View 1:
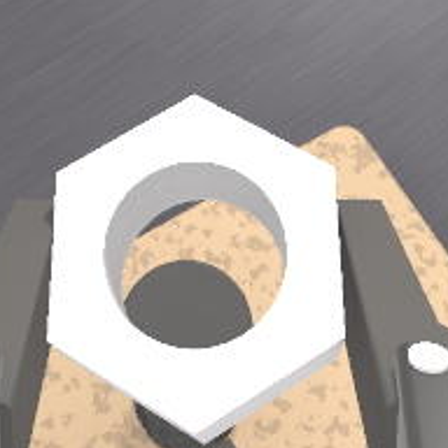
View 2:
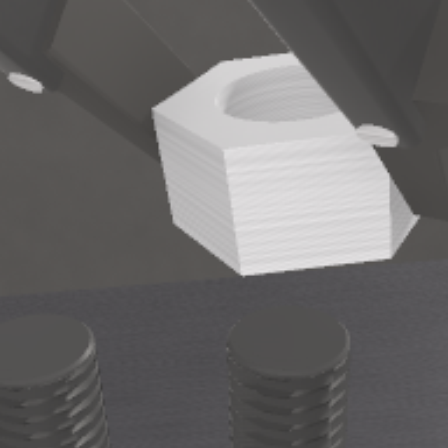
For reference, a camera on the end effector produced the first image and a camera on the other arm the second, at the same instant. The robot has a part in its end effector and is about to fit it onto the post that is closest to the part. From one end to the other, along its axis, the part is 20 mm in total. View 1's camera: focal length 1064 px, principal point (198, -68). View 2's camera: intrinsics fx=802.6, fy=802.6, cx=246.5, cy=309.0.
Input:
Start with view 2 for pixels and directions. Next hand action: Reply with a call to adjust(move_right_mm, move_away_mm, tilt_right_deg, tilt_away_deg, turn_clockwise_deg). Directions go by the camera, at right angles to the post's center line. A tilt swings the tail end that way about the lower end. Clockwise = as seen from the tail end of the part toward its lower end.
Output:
adjust(-2.7, 1.2, 5, 3, 0)
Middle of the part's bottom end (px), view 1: (203, 281)
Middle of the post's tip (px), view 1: (185, 325)
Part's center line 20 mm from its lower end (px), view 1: (194, 251)
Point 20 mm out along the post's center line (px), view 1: (184, 293)
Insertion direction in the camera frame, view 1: [0.00, 0.56, 0.83]
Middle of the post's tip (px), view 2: (288, 336)
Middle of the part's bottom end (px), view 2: (304, 208)
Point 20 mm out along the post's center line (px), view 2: (288, 240)
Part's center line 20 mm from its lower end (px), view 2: (294, 93)
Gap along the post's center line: 26 mm
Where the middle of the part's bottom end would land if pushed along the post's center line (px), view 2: (302, 340)
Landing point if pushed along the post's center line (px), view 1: (202, 325)
